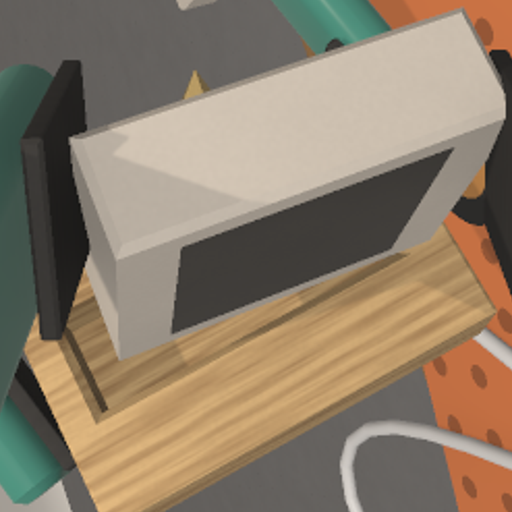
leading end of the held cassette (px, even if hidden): (260, 254)
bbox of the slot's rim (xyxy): [54, 161, 398, 412]
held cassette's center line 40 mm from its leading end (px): (292, 153)
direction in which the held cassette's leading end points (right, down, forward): [-0.13, 0.41, 0.90]

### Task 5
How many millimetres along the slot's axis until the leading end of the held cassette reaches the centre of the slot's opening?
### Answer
Can't tell exactly from nearly end-on: probably 0 to 12 mm. A look from the side would settle it.
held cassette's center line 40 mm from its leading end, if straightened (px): (250, 174)
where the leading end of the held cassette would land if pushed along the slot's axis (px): (261, 266)

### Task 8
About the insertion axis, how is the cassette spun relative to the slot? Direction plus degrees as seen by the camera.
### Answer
CW 5°

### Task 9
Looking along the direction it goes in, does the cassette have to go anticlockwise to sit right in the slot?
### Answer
Yes

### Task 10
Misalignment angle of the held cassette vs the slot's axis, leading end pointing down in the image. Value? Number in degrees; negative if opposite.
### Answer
+4

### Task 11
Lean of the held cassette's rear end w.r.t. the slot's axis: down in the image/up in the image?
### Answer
up

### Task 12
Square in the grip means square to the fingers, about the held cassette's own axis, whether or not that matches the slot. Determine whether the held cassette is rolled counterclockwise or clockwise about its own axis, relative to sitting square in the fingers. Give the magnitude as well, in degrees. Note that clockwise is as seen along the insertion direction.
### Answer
counterclockwise, 22°

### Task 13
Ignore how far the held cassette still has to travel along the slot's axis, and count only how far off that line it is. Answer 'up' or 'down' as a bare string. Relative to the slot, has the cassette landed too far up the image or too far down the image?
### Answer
up

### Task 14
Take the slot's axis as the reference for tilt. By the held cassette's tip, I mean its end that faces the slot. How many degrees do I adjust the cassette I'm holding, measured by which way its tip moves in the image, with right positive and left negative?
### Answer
7°

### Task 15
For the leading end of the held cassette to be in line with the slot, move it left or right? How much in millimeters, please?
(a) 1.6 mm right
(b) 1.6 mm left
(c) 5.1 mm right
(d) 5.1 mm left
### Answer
d

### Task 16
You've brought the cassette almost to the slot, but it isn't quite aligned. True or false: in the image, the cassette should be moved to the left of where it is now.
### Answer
True
